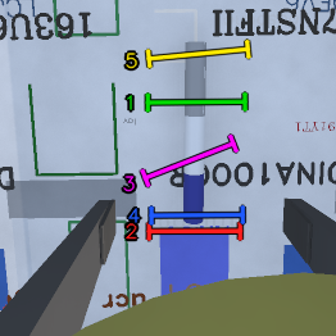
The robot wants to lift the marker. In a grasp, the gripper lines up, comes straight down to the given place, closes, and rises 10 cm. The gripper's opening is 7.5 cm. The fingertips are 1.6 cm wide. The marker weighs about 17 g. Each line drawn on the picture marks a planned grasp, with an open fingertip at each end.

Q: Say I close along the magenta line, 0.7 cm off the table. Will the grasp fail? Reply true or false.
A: false
